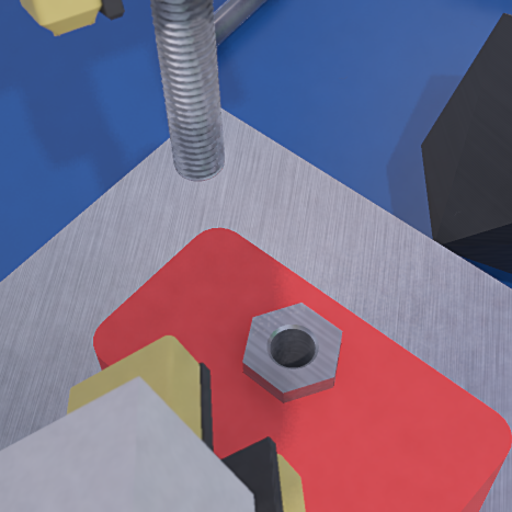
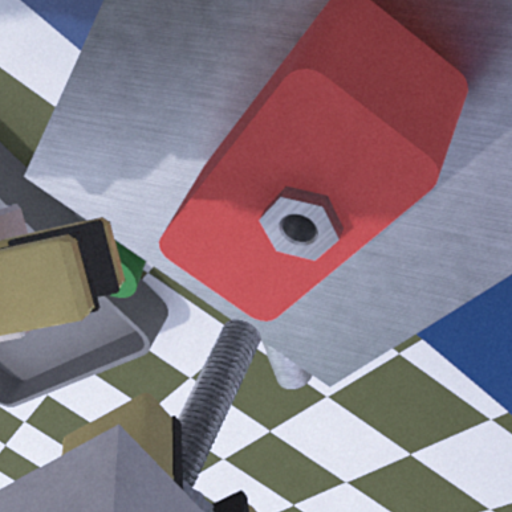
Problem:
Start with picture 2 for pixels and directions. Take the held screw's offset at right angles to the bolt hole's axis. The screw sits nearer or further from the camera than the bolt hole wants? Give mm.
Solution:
Nearer, 11 mm.
